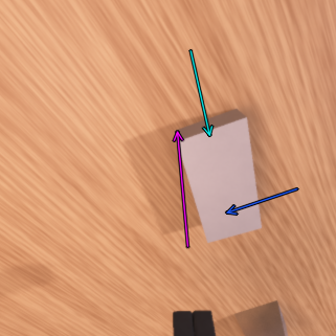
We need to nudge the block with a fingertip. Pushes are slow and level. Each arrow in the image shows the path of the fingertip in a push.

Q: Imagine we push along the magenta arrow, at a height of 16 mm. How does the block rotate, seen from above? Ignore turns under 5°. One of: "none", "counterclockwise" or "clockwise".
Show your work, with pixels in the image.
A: The push goes from [187, 246] to [177, 132].
In the image, it goes mostly up.
The center of mass is at [220, 181]. Projected to the push's height, it's at [222, 185].
The push's line passes left of the center of mass.
Pushing up, left of the center of mass, turns it clockwise.
Answer: clockwise
